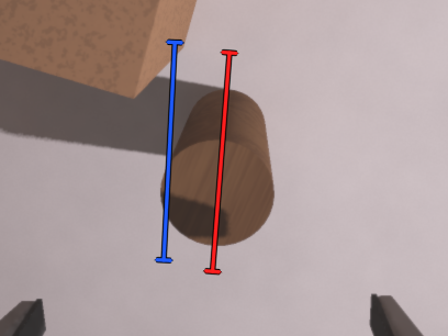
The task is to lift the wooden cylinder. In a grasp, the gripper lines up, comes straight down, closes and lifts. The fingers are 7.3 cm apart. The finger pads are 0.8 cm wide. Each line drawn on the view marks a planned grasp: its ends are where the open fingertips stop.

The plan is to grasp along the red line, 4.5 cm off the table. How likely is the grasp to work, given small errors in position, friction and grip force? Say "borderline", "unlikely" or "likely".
likely
